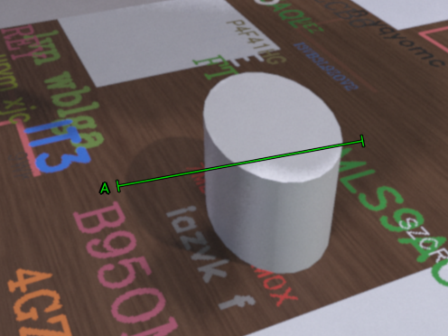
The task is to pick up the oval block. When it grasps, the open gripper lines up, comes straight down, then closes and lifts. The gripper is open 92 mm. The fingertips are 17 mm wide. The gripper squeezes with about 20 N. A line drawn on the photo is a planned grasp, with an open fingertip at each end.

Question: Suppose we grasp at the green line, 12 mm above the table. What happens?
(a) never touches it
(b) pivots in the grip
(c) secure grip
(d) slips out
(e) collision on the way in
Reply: c
